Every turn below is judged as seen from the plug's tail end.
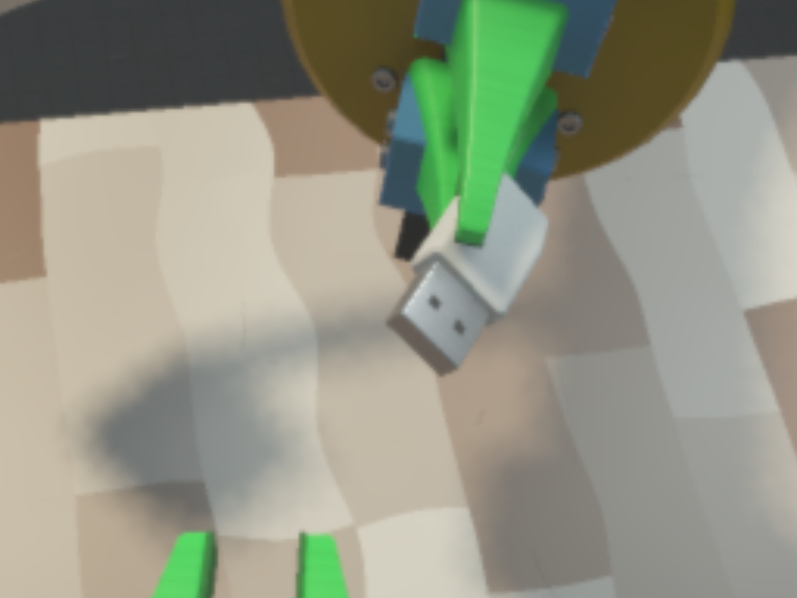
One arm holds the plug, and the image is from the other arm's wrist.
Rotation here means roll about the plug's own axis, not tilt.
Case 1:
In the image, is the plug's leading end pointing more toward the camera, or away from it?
Toward

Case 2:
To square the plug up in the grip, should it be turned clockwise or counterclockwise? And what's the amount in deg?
29° clockwise
